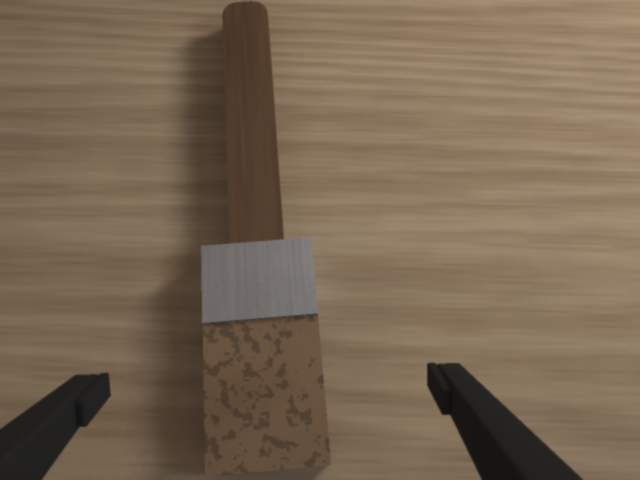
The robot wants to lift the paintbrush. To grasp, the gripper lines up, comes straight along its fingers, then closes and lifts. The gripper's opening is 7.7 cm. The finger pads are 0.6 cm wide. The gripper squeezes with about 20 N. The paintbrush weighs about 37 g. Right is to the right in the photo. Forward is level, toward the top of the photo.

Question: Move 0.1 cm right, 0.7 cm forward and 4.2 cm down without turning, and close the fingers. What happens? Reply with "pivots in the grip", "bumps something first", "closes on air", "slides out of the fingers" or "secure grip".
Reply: secure grip

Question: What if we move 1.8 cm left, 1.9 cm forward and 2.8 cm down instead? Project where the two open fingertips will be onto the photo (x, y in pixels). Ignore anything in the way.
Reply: (89, 328) and (344, 321)

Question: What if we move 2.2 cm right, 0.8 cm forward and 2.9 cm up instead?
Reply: (179, 324) and (560, 313)

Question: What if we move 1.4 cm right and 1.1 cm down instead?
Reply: (179, 388) and (472, 379)

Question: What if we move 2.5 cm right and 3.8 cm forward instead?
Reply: (223, 238) and (509, 231)

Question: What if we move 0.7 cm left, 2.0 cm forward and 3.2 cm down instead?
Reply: (132, 328) and (380, 321)
